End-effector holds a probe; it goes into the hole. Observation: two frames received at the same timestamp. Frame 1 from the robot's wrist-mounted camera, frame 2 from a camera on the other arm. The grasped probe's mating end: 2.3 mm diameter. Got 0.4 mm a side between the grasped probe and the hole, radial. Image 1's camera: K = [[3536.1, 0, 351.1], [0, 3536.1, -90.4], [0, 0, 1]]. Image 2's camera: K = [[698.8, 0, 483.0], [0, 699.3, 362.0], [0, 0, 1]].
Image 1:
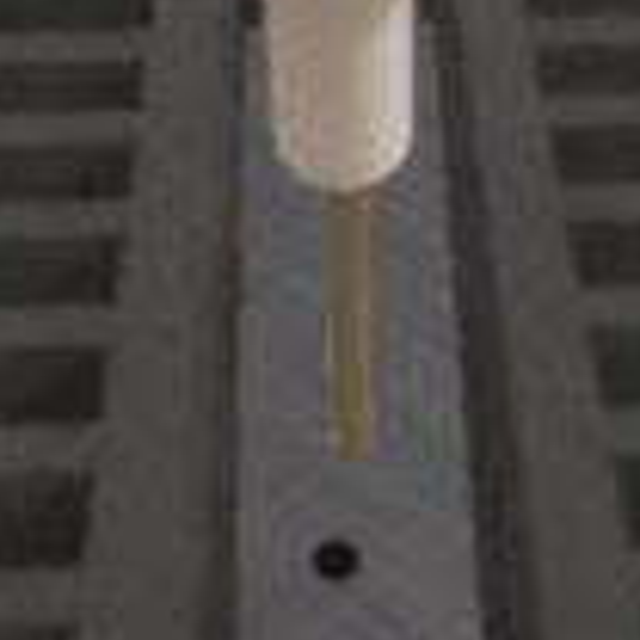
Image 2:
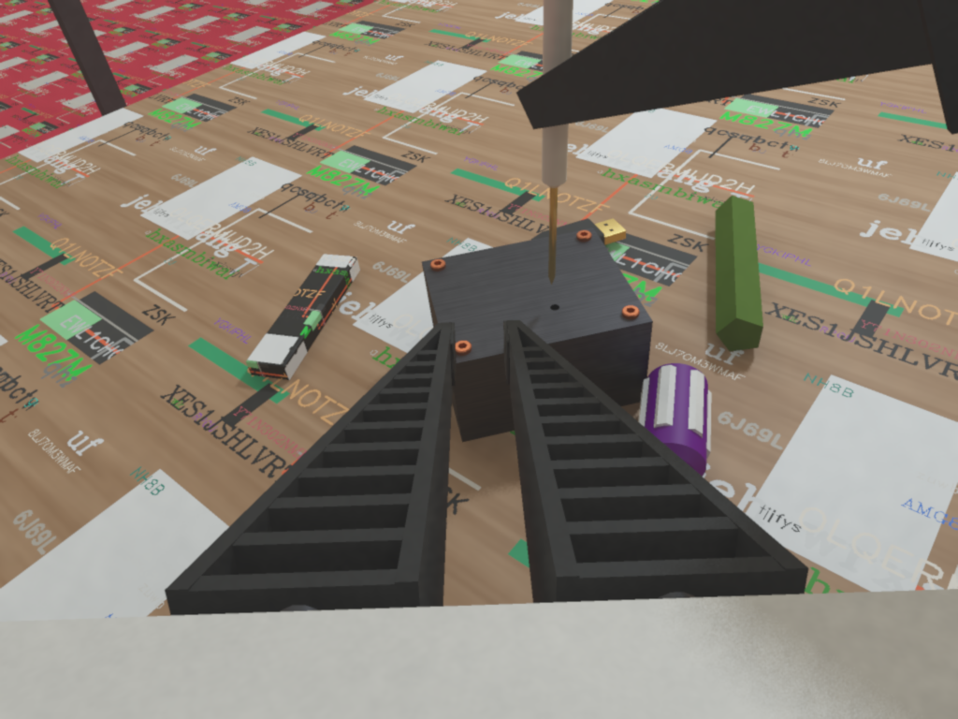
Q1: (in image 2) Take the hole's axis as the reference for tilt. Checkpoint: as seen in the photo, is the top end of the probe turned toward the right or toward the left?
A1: right
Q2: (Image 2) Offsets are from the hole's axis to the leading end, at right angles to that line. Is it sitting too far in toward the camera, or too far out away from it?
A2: Too far out away from it
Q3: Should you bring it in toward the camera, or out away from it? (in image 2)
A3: In toward the camera
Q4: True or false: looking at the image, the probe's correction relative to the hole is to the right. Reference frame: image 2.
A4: True
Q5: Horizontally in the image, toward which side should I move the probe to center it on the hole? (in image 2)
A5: The right.
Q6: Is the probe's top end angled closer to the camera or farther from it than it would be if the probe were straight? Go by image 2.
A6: It's angled closer to the camera.
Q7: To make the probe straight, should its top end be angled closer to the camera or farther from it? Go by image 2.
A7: It should be angled farther from the camera.
